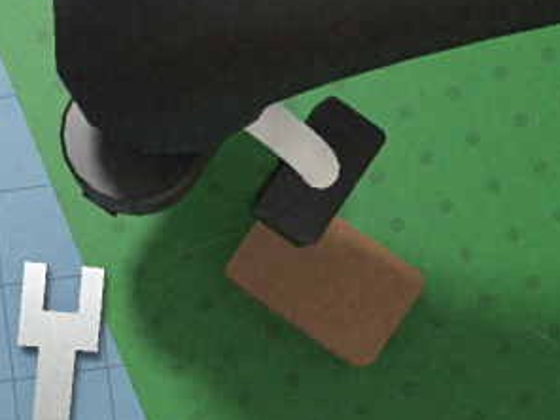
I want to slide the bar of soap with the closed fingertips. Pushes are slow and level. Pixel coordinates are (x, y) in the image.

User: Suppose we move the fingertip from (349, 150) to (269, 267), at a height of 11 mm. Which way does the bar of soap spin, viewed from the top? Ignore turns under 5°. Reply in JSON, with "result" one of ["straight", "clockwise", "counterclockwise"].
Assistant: {"result": "counterclockwise"}
